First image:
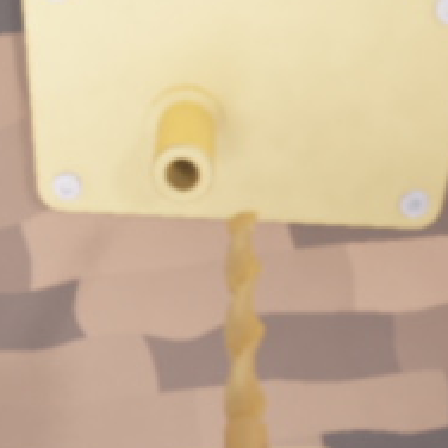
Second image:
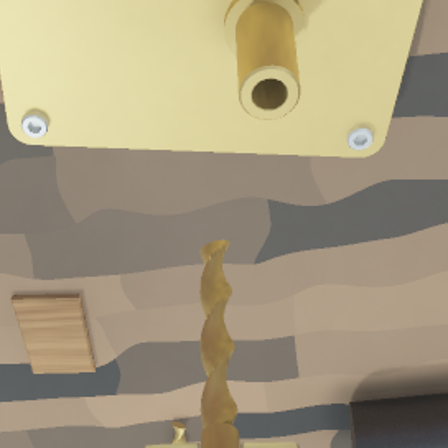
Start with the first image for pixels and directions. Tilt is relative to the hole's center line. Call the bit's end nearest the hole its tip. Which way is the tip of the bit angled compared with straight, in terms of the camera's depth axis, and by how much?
Toward the camera, 8°
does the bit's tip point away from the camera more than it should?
no
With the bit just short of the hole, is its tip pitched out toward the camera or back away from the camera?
Out toward the camera
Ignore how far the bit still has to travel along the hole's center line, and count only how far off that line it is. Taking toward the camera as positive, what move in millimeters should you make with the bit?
-7.2 mm
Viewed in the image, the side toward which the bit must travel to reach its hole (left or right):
Left
